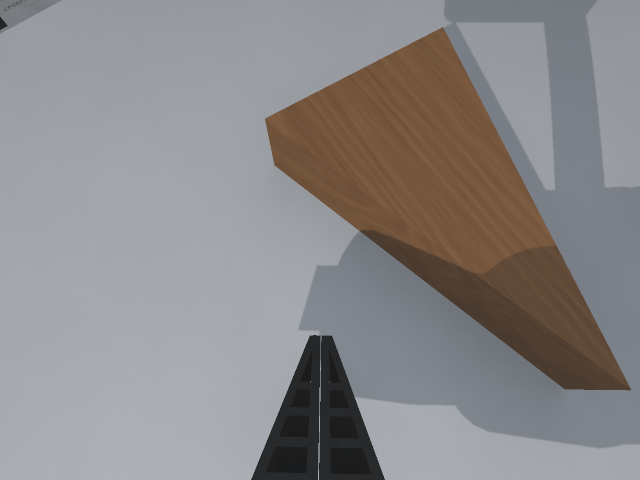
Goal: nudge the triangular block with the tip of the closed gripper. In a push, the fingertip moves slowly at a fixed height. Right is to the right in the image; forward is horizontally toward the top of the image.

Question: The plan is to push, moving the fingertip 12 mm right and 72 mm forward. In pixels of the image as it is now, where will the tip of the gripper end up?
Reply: (353, 138)

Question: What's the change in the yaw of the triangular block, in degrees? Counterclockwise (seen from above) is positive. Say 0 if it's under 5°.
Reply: -25

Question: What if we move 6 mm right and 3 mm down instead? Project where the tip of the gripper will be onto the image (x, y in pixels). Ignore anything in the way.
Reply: (339, 348)
